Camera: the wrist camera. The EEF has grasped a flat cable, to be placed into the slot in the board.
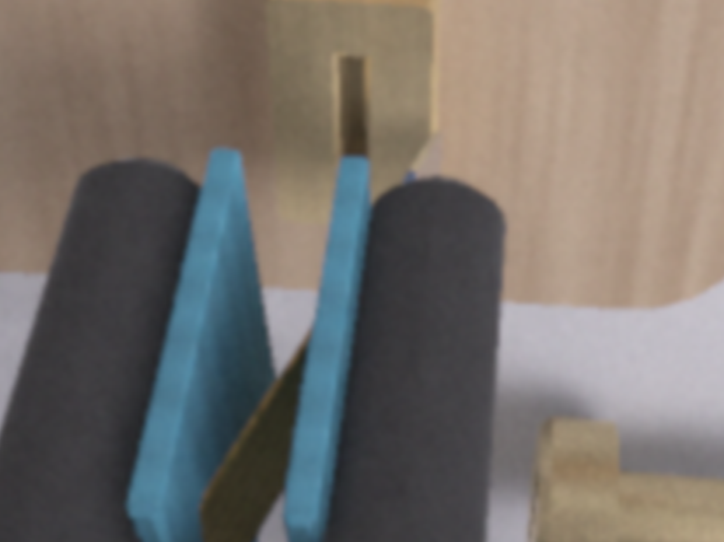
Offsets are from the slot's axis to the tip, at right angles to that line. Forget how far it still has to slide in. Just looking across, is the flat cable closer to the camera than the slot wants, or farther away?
farther away
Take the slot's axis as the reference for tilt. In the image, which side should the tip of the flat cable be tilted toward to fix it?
Left
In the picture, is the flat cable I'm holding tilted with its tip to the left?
No
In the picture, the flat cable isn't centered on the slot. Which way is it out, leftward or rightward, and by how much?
Rightward, 5.6 mm
